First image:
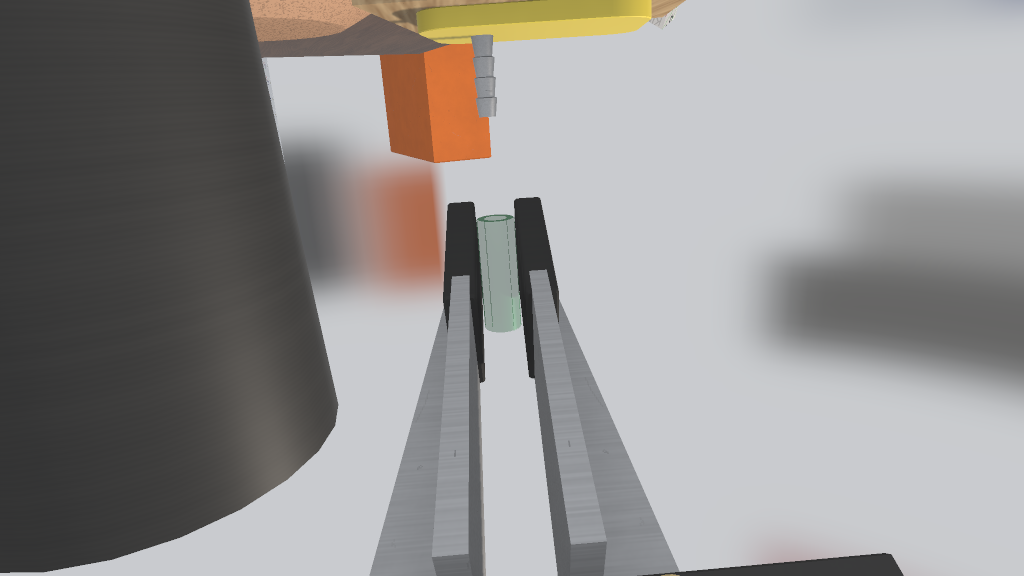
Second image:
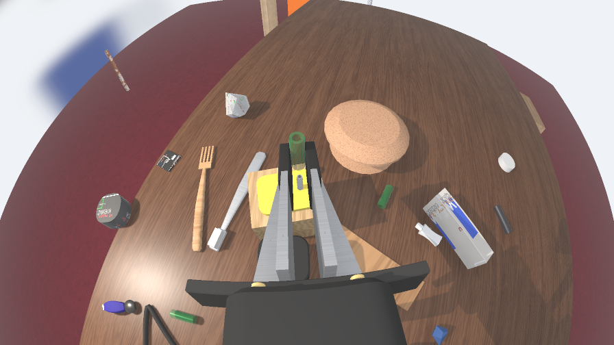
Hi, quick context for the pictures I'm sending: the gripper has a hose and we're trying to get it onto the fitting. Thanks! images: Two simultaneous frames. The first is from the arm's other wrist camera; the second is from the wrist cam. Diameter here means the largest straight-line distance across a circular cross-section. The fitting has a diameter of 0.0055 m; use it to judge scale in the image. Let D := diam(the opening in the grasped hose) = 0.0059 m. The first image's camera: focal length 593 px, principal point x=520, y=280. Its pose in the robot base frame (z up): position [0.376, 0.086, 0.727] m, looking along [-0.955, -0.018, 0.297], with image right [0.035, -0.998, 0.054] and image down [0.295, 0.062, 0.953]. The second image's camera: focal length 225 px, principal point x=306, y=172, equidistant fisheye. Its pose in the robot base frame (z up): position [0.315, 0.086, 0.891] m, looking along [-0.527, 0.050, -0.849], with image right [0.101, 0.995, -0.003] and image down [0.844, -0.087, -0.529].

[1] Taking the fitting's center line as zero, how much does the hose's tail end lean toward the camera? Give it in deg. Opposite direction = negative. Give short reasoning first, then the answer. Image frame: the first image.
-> Leading end at x=495, y=218
20 mm back along its center line: x=500, y=291
If it were straight, that would be at x=500, y=291
The difference has a component of 0.0 px toward the camera
At about 1.17 px/mm, that's 0.0 / 1.17 = 0.0 mm
Its tail end leans asin(0.0 / 20) = 0° that way
So: 0
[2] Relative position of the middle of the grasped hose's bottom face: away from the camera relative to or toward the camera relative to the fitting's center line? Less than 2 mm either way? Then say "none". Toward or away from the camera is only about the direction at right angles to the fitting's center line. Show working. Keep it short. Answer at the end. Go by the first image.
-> The first image: leading end at x=495, y=218, fitting at x=487, y=116
The second image: leading end at x=298, y=164, fitting at x=299, y=176
Let g be the gap along the axis, d the offset away from the first image's camera, and s the offset to the right in the first image
s ≈ 0.2 mm
In the first image it looks 25.3 mm out along the axis: 1.0 g - 0.03 d = 25.3
In the second image it looks 8.6 mm out along the axis: 0.51 g + 0.86 d - 0.01 s = 8.6
Solving: g = 25.2 mm, d = -4.9 mm
So: Toward
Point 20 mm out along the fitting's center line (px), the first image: x=492, y=195
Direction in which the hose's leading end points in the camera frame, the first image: [-0.06, -0.95, -0.30]
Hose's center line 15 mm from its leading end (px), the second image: x=297, y=152
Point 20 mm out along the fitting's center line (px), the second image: x=298, y=163
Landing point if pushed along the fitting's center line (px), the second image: x=299, y=182
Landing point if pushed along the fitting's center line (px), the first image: x=488, y=117
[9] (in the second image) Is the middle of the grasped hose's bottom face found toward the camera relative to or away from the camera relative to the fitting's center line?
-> Toward
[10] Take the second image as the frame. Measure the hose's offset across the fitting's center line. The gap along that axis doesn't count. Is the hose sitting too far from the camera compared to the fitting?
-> No
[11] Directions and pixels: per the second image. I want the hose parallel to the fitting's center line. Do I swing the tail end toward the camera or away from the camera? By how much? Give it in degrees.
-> 0 degrees
